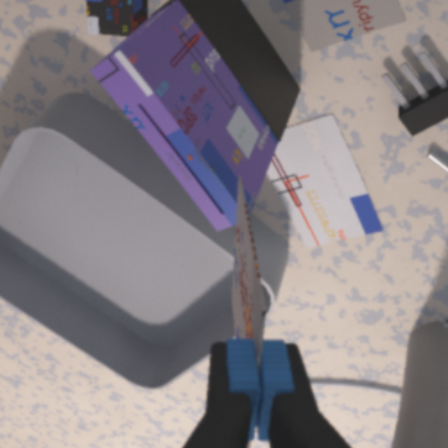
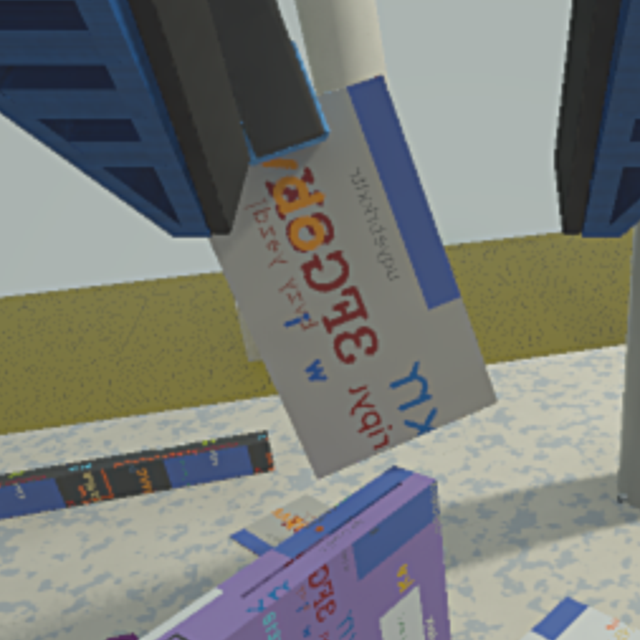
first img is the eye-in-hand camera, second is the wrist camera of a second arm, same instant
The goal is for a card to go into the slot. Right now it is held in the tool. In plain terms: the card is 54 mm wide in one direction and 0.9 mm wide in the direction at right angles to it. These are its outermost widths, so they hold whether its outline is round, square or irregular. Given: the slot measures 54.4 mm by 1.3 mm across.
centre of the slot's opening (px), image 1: [183, 160]
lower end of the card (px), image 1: [236, 240]
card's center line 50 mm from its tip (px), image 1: [246, 315]
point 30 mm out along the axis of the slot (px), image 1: [156, 206]
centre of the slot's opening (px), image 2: [329, 534]
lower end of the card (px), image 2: [409, 440]
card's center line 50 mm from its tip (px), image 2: [337, 259]
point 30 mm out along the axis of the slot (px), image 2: [308, 424]
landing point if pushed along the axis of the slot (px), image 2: [412, 465]
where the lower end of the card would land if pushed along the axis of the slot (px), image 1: [241, 227]

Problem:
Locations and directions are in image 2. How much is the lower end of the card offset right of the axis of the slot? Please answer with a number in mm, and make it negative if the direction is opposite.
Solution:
24

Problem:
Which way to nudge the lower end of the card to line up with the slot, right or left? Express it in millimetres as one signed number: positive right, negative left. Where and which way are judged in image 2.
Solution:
-24

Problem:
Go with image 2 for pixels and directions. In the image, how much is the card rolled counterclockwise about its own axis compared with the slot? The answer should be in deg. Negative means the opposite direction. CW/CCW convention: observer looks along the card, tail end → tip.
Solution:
-35

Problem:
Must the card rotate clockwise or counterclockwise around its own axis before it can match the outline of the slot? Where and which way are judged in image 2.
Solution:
counterclockwise

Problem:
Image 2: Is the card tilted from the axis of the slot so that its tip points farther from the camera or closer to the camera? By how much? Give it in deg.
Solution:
closer, 15°

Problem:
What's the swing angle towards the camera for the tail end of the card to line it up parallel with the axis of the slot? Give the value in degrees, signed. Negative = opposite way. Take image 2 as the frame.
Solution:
15

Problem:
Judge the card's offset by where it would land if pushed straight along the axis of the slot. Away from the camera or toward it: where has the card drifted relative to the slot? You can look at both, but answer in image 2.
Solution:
Away from it

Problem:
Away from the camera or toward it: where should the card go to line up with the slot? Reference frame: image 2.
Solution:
Toward it

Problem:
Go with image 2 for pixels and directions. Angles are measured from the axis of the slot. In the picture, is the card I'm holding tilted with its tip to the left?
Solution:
No

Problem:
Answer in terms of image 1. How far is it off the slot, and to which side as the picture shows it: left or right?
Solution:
31 mm to the right
